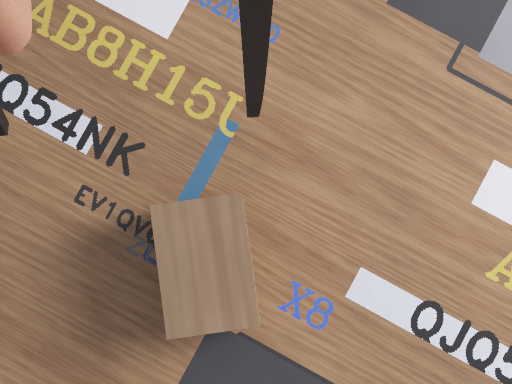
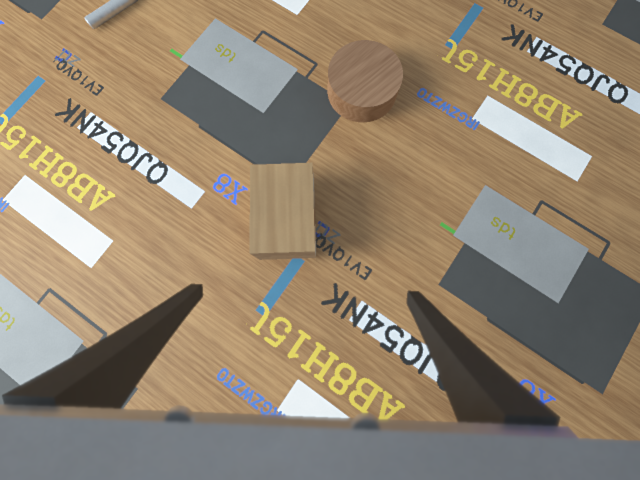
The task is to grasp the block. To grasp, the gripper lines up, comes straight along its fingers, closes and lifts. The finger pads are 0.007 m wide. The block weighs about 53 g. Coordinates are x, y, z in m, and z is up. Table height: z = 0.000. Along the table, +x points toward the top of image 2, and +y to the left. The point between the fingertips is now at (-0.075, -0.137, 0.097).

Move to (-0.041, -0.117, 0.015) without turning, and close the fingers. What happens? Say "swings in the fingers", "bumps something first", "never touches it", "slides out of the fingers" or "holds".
holds

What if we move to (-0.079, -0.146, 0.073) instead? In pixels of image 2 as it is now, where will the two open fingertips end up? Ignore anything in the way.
(236, 297) and (411, 303)

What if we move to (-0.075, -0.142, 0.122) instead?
(191, 287) and (437, 296)

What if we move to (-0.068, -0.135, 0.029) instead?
(238, 281) and (376, 285)

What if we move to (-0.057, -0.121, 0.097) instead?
(170, 248) and (369, 254)
